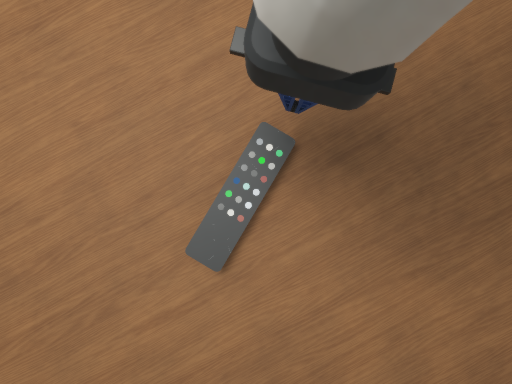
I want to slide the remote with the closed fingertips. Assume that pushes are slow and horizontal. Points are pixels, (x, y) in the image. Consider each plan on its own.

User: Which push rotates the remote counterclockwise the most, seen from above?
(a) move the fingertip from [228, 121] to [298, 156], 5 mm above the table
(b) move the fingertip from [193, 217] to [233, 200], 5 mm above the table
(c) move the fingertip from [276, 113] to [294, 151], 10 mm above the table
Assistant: (b)

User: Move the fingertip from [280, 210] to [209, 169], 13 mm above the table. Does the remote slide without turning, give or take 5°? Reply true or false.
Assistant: false

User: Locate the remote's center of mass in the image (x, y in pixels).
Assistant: [240, 196]

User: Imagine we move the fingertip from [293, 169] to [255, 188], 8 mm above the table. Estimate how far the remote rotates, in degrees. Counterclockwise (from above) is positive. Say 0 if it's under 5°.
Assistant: 14

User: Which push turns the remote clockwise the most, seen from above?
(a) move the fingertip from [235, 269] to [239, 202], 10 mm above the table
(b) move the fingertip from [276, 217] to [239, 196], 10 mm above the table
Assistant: (a)

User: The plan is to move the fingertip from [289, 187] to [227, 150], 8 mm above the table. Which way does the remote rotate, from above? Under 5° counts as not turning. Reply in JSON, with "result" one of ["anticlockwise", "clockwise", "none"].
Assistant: {"result": "anticlockwise"}

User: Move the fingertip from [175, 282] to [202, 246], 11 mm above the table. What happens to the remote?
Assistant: It slides along with almost no turn.

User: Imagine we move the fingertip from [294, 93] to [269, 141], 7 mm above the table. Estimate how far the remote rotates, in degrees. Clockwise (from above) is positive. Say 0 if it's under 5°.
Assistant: 0

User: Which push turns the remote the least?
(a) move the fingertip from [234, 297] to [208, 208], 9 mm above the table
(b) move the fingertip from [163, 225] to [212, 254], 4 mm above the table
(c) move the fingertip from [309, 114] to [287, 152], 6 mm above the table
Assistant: (c)

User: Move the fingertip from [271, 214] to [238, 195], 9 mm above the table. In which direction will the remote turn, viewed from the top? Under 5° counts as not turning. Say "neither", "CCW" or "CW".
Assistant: neither

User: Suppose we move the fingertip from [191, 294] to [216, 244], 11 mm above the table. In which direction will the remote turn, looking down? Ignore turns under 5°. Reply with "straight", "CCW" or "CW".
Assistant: straight
